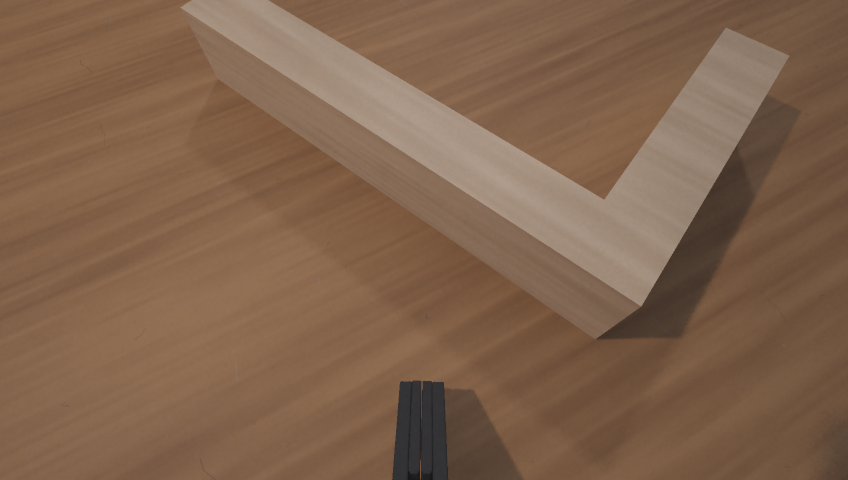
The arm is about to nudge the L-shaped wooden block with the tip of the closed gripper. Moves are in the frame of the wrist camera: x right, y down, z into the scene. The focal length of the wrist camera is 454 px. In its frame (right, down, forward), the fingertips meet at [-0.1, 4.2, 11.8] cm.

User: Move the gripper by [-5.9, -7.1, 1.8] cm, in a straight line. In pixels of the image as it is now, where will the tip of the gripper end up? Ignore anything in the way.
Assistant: [225, 142]

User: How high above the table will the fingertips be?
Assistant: 2.2 cm

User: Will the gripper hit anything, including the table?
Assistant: No

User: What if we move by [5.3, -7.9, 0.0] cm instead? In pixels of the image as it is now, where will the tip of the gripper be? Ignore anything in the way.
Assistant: [626, 98]

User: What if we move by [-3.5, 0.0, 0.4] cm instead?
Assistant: [292, 396]

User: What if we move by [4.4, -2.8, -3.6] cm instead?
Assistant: [664, 318]
